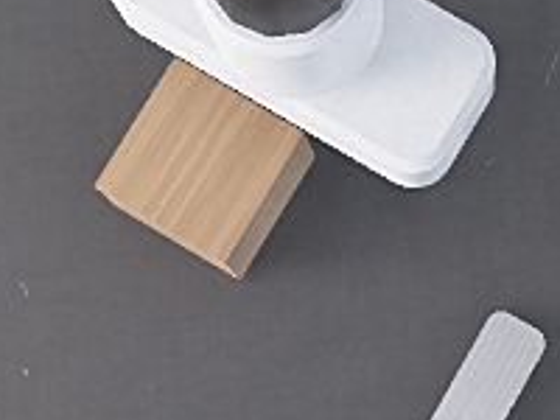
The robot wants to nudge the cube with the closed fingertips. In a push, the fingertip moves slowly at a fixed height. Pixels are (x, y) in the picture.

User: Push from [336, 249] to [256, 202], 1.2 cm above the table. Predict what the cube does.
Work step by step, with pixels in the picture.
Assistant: In the picture, it goes mostly left.
The center of mass is at [208, 170]. Projected to the push's height, it's at [212, 177].
The push's line passes through the center of mass.
Pushing left, through the center of mass, slides it with almost no turn.
Answer: It slides along with almost no turn.
